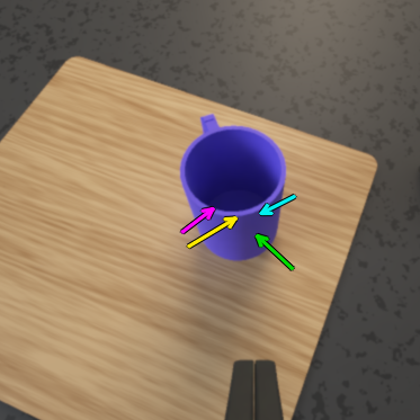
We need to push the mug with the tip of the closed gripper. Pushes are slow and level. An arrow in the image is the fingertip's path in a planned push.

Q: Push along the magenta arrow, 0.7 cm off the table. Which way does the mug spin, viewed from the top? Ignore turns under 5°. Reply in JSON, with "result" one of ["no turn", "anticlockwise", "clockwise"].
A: {"result": "clockwise"}
